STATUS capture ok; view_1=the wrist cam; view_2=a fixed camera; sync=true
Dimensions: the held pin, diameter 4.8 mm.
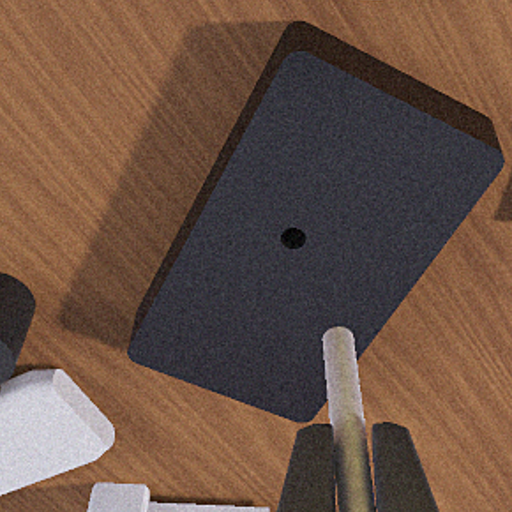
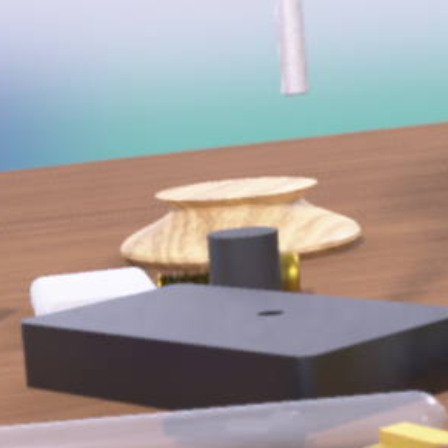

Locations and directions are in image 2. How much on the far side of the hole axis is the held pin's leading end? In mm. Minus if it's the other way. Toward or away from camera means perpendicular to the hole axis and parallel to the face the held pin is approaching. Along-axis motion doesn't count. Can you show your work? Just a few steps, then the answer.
Image 2: leading end at x=295, y=93, hole at x=270, y=313
Image 1: leading end at x=337, y=337, hole at x=293, y=238
Let g be the gap along the axis, d the offset away from image 2's camera, and s the offset to the right in image 2
s ≈ 7.5 mm
In image 2 it looks 39.4 mm out along the axis: 0.98 g + 0.18 d = 39.4
In image 1 it looks 7.1 mm across the axis (right is positive): -0.95 d - 0.31 s = 7.1
Solving: g = 42.0 mm, d = -9.9 mm
So: -9.9
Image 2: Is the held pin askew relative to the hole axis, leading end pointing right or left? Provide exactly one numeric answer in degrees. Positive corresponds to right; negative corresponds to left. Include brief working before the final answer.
Leading end at x=295, y=93
10 mm back along its center line: x=291, y=38
If it were straight, that would be at x=291, y=37
The difference has a component of 0.4 px left
At about 5.61 px/mm, that's 0.4 / 5.61 = 0.1 mm
Its back end leans asin(0.1 / 10) = 1° that way, so its leading end points right
So: 1
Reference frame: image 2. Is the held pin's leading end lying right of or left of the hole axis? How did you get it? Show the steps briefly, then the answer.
Leading end at x=295, y=93, hole at x=270, y=313
Gap along the axis ≈ 41.9 mm
Pushed straight in, it lands at x=311, y=319
Its miss has a component of 40.2 px right
Scale that way ≈ 5.35 px/mm
Offset = 40.2 / 5.35 = 7.5 mm
So: Right
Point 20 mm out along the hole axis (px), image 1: x=292, y=301
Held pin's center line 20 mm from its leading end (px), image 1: x=348, y=430
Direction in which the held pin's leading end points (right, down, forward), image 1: [-0.06, -0.64, 0.77]
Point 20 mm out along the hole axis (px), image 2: x=262, y=209
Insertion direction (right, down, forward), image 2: [0.10, 0.98, 0.20]
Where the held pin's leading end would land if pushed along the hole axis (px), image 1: x=331, y=194
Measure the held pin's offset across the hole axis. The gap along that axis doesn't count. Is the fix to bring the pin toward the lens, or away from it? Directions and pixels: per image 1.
Away from the lens, 9.9 mm.
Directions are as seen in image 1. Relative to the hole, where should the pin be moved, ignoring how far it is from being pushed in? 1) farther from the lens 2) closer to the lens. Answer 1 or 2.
1
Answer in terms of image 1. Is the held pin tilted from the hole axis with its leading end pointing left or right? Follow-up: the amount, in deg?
2 degrees left
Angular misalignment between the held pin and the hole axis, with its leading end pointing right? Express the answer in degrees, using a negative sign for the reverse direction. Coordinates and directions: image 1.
-2
